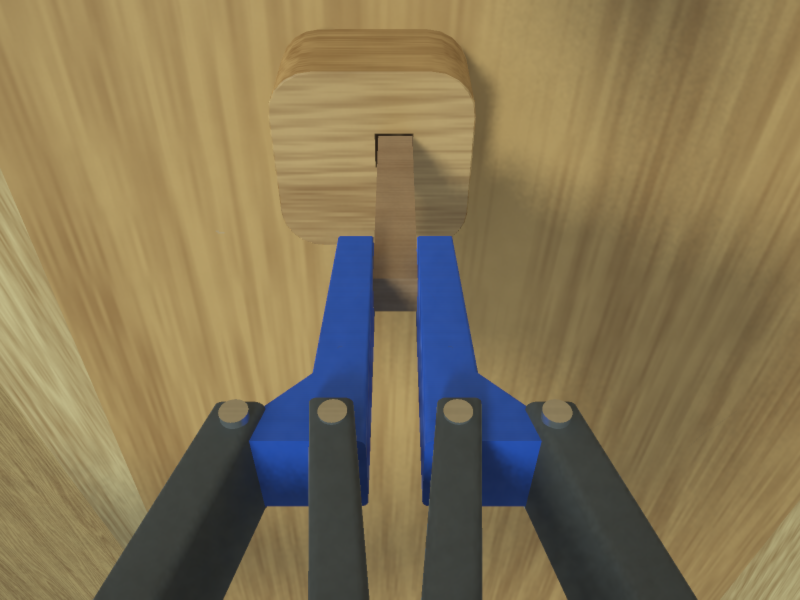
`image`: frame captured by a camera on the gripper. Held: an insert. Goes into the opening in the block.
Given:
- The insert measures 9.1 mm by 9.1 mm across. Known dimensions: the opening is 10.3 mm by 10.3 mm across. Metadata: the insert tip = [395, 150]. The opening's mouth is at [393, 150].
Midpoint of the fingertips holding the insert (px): [395, 270]
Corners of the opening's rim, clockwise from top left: [374, 133], [413, 133], [412, 167], [375, 167]
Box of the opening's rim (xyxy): [374, 133, 413, 167]
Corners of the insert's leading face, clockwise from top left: [378, 135], [412, 135], [411, 165], [378, 165]
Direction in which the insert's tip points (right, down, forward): [0.00, -0.67, 0.74]
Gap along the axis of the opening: 0.2 mm
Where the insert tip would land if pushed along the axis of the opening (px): [395, 150]
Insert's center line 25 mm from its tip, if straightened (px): [395, 203]

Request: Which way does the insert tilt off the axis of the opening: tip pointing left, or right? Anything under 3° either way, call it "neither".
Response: neither
